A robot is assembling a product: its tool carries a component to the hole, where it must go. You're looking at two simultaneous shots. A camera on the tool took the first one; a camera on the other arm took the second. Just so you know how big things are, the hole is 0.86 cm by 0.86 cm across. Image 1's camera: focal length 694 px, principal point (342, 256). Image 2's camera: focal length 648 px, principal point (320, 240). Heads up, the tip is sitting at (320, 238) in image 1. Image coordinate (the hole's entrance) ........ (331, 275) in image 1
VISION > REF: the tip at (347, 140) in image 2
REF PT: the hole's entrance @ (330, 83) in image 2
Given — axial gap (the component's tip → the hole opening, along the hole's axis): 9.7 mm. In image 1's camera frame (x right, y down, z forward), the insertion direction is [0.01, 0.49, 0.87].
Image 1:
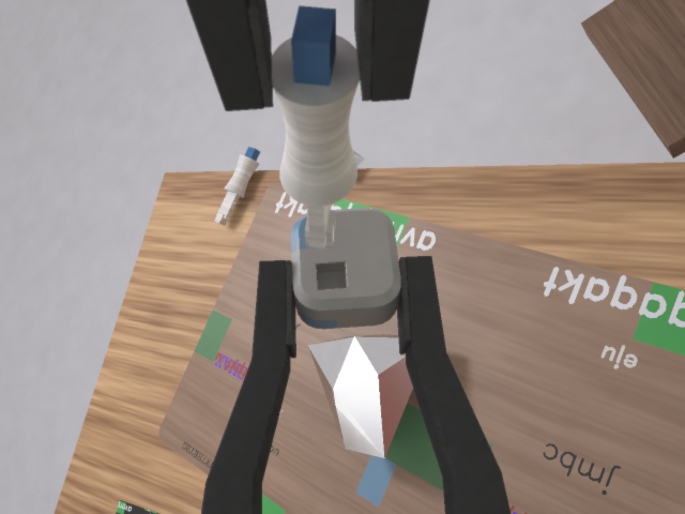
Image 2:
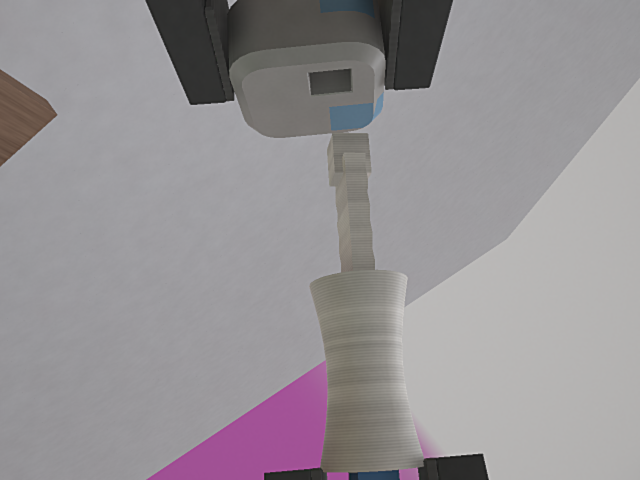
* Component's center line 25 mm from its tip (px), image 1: (319, 185)
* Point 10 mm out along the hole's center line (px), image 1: (330, 258)
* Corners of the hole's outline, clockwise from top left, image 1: (316, 263), (345, 261), (347, 287), (317, 289)
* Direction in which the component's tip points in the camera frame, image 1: [-0.01, 0.51, 0.86]
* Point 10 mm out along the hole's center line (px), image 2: (334, 126)
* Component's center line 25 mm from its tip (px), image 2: (355, 254)
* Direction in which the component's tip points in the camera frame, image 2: [-0.06, -0.96, 0.28]
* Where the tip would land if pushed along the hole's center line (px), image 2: (343, 100)
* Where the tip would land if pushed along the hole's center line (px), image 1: (322, 254)

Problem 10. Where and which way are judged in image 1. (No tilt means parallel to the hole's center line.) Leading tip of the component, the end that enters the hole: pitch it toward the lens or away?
Away

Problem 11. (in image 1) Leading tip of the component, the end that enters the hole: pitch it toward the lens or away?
Away

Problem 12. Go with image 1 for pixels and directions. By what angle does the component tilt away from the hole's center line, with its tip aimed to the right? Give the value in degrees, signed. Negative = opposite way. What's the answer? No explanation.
-0.9

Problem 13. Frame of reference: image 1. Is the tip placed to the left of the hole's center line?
Yes

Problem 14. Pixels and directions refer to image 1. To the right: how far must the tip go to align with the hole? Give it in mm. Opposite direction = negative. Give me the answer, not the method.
2.4

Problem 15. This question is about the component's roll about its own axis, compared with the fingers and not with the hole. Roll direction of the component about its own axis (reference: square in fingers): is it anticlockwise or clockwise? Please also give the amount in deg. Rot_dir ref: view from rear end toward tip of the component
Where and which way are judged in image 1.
Clockwise, 10.9°

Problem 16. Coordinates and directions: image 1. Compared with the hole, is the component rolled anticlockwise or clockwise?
Clockwise

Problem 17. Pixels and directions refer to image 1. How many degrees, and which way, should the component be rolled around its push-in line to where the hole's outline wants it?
10.9° counterclockwise.

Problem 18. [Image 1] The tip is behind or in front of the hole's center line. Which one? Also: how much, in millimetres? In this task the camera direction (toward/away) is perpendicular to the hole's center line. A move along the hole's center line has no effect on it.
Behind, 7.1 mm

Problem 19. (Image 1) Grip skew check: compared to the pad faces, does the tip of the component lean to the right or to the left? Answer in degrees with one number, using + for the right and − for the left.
-1.6

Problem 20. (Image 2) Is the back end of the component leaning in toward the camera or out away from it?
away

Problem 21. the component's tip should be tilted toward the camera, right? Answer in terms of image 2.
no
